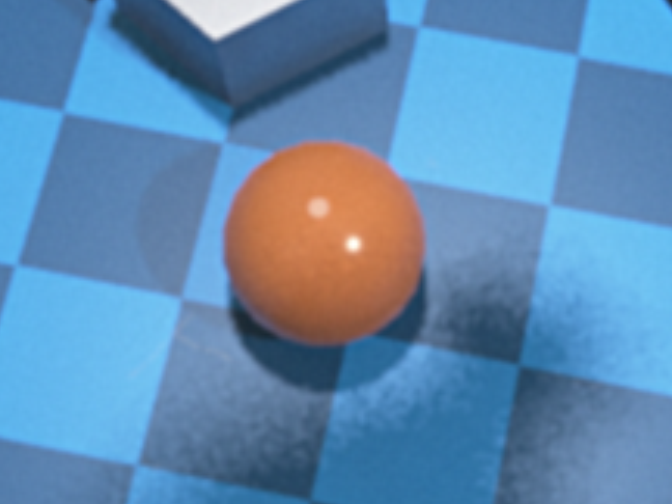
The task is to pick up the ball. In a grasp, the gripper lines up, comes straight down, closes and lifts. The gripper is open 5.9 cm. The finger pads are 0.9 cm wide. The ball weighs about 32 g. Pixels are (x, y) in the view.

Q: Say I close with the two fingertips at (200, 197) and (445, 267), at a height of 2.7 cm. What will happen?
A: It's held firmly, and lifts cleanly.
